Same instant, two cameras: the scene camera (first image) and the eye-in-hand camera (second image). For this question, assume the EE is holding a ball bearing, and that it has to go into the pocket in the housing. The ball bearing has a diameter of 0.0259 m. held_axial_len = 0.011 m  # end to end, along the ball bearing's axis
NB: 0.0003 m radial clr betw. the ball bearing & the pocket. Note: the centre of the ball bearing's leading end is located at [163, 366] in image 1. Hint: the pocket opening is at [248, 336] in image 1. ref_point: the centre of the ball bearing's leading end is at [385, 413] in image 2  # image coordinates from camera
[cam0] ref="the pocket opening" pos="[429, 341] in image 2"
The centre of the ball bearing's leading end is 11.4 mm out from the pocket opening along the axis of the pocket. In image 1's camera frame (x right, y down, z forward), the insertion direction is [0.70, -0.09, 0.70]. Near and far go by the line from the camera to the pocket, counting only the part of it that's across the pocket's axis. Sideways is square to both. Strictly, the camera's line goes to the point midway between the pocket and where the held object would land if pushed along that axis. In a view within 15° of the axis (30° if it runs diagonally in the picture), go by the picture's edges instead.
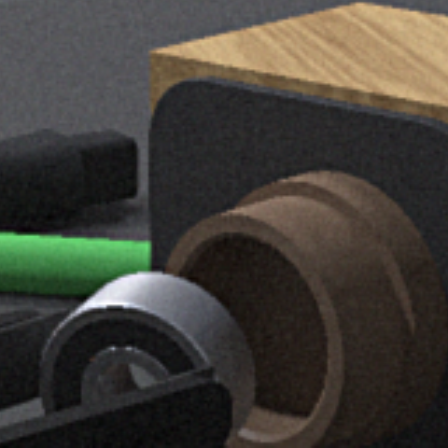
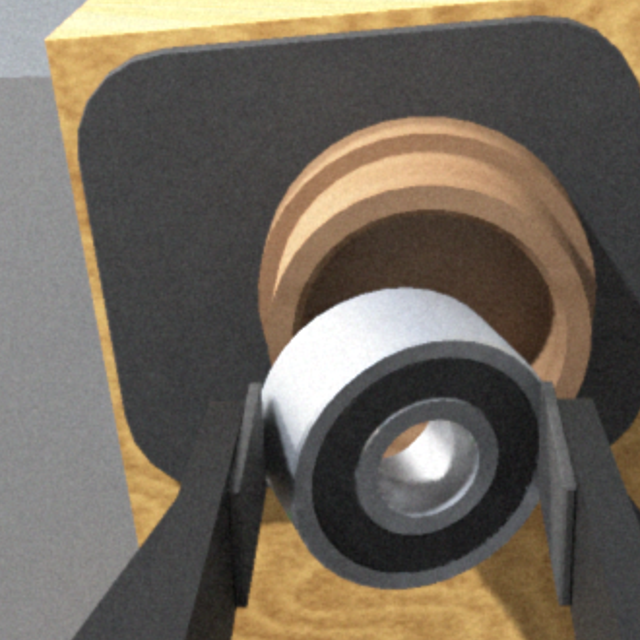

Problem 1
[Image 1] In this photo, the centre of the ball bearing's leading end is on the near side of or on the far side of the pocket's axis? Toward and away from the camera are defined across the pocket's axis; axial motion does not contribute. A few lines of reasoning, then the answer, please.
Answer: Image 1: leading end at [163, 366], pocket at [248, 336]
Image 2: leading end at [385, 413], pocket at [429, 341]
Let g be the gap along the axis, d the offset away from image 1's camera, and s the offset downward in image 1
s ≈ 0.1 mm
In image 1 it looks 11.8 mm out along the axis: 0.71 g + 0.7 d = 11.8
In image 2 it looks -4.7 mm across the axis (right is positive): -0.9 d + 0.44 s = -4.7
Solving: g = 11.4 mm, d = 5.3 mm
Final answer: far side

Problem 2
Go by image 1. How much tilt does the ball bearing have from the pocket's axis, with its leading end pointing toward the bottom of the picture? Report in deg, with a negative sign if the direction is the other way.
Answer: -13

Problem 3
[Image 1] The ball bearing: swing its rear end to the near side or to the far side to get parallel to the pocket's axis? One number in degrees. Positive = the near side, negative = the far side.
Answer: -17
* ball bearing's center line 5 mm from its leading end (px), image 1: [148, 381]
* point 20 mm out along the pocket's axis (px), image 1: [143, 372]
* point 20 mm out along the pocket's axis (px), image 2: [434, 427]
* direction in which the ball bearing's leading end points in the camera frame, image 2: [-0.36, -0.43, 0.82]
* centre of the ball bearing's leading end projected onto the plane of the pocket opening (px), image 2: [385, 365]
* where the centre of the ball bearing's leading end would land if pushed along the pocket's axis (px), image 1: [222, 346]

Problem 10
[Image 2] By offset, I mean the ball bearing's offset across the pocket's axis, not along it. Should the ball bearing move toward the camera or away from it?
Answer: toward
